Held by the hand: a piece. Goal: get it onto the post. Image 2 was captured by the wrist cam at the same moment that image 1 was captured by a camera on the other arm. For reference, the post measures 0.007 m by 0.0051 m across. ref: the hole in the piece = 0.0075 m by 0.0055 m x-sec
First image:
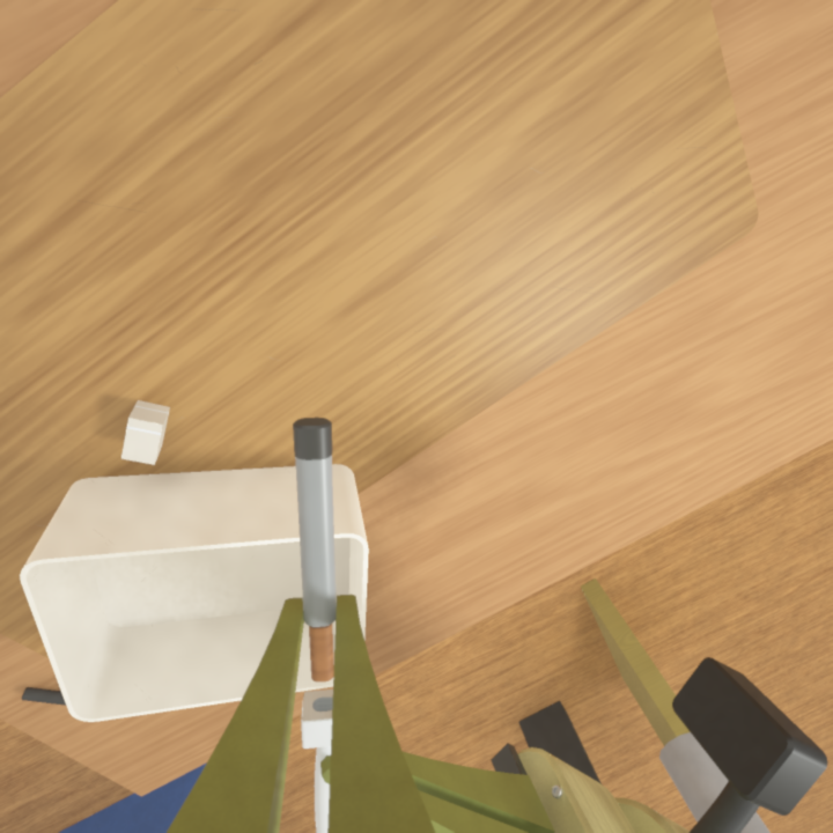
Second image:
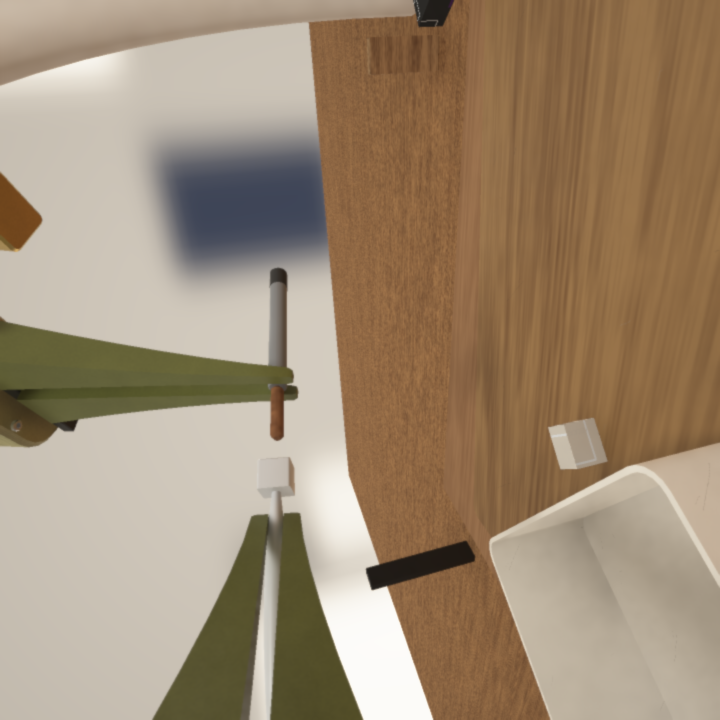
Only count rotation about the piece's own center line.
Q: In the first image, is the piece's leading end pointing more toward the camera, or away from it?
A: Toward

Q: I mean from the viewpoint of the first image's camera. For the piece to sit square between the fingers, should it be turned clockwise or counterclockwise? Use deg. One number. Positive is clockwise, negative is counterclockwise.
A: -7
